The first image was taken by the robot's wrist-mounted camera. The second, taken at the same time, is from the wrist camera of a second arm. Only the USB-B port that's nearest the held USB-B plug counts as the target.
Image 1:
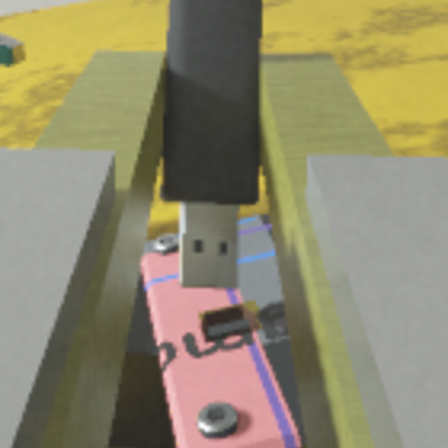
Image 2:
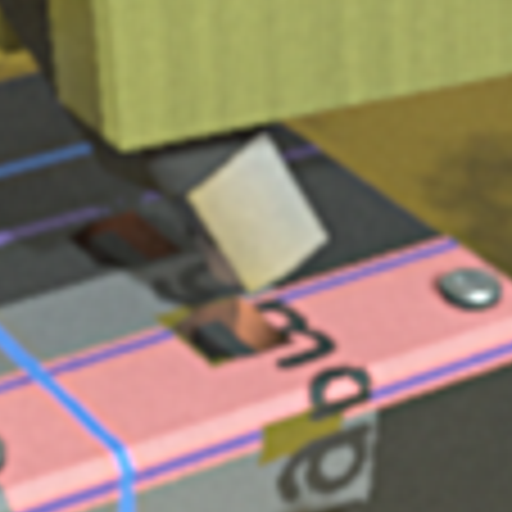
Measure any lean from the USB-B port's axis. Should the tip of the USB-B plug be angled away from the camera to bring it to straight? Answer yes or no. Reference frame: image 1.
yes

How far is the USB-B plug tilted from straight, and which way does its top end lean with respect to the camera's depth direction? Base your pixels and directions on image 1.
28 degrees, top end away from the camera

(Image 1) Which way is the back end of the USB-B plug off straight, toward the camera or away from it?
Away from the camera, by 28°.

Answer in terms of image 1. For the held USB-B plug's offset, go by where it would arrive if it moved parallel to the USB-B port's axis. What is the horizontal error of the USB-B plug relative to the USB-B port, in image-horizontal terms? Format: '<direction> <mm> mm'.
left 2 mm

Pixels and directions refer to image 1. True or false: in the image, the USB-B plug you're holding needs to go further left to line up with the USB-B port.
False

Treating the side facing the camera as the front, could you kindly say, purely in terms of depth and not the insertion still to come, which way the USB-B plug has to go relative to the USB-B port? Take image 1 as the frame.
Toward the back

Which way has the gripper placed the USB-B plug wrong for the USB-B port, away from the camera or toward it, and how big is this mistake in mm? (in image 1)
Toward the camera, 2 mm.

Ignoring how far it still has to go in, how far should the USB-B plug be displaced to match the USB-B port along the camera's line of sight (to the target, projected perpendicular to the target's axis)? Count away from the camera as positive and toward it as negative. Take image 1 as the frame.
+2 mm

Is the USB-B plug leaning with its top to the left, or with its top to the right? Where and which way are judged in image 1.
Top to the right

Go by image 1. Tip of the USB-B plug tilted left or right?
Left
